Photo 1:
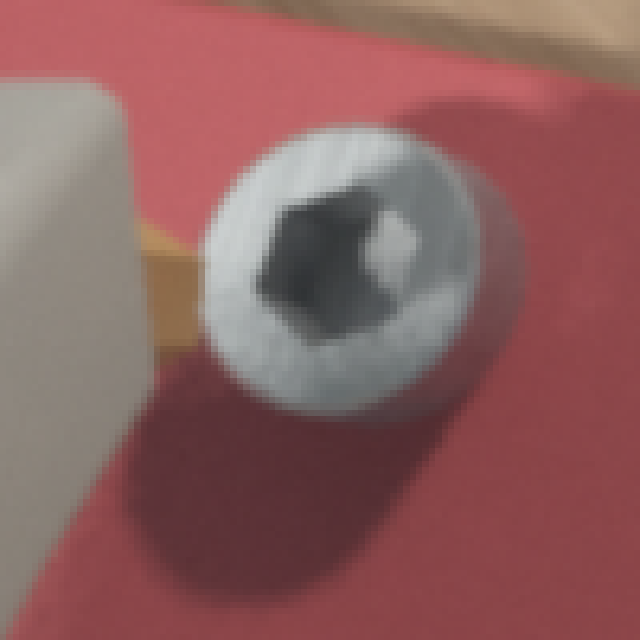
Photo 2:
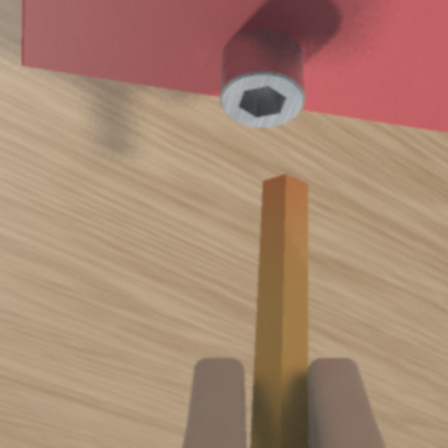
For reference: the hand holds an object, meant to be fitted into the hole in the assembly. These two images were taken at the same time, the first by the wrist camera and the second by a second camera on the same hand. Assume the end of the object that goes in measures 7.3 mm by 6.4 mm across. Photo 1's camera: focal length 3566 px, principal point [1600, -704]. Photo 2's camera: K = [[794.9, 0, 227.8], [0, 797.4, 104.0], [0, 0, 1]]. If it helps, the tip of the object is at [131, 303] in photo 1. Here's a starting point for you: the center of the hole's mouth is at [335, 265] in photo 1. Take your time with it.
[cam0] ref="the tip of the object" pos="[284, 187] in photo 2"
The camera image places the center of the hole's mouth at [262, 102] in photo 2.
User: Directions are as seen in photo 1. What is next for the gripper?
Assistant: Swing the object's back end 2.9° up in the image and 3.5° away from the camera, pivoting on its leading end. Twist it 12.0° clockwise, as seen from its back end. Move the object 4.2 mm up in the image and 1.9 mm toward the camera. Then slide it straight in.
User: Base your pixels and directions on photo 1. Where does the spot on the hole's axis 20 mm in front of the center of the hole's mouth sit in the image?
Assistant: [202, 219]
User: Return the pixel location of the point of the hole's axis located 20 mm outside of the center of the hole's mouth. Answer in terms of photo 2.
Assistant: [262, 206]
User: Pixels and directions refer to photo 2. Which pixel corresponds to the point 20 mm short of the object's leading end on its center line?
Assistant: [281, 313]
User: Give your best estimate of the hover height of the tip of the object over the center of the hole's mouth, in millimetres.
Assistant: 18.9
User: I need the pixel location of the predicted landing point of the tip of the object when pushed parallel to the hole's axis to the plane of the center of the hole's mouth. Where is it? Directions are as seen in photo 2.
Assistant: [281, 88]
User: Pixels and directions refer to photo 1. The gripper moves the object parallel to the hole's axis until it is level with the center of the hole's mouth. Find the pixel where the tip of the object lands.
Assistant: [265, 339]
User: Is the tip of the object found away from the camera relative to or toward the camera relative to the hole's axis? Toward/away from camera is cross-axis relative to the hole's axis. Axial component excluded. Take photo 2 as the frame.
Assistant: Toward
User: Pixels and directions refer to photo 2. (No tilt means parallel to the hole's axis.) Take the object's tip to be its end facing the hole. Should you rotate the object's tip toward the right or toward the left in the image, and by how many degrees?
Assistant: Toward the left, 2.3°
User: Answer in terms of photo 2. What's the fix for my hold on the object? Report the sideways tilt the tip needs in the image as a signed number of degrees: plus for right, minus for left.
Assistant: -2.3°
